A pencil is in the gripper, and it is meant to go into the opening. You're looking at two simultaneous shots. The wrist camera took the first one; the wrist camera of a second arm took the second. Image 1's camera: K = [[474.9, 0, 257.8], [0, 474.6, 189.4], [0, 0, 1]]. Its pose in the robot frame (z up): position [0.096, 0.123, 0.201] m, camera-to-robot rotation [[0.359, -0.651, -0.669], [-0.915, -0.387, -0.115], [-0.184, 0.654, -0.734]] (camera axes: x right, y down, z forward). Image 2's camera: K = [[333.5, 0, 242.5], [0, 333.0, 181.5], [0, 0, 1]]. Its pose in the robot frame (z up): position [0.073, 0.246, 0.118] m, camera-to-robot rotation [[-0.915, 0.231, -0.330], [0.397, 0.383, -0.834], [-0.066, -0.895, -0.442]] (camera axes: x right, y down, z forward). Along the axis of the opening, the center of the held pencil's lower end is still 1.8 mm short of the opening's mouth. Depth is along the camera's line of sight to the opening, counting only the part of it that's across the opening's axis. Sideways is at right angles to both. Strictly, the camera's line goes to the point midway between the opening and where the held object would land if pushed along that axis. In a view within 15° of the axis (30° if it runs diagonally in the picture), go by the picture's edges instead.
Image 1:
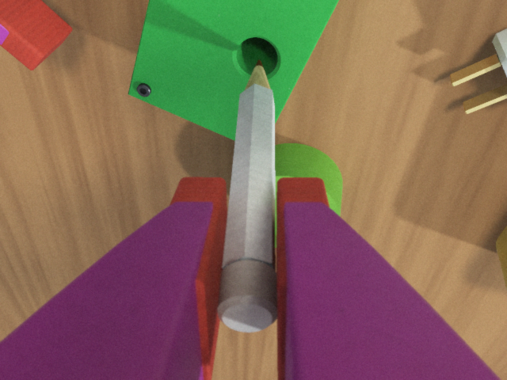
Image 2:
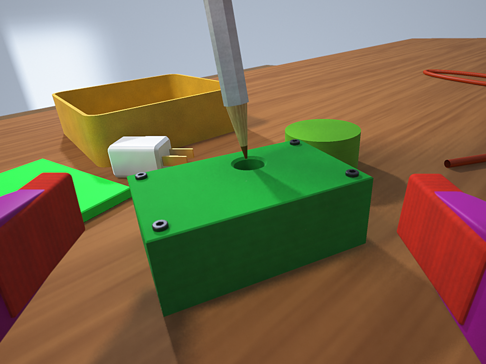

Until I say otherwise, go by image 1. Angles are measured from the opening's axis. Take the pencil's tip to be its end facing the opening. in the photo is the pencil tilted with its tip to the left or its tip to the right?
left
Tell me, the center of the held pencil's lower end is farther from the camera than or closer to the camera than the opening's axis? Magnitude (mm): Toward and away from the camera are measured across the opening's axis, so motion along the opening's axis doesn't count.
Closer, 0.7 mm
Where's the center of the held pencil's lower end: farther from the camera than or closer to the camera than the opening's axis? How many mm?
Closer, 0.7 mm
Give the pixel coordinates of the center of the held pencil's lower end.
[259, 61]
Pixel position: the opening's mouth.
[256, 59]
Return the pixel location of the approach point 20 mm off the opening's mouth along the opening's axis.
[243, 89]
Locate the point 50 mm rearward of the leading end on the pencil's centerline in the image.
[254, 157]
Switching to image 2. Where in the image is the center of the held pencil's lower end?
[246, 158]
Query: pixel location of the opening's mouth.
[248, 162]
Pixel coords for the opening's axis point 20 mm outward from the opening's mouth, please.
[246, 118]
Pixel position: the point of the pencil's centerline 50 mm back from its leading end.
[223, 35]
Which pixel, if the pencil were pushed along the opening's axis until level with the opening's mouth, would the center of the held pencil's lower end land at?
[246, 162]
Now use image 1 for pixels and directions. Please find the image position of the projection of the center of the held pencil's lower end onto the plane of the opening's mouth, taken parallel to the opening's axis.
[260, 58]
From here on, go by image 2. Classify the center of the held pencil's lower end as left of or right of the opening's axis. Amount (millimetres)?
Left, 1.1 mm
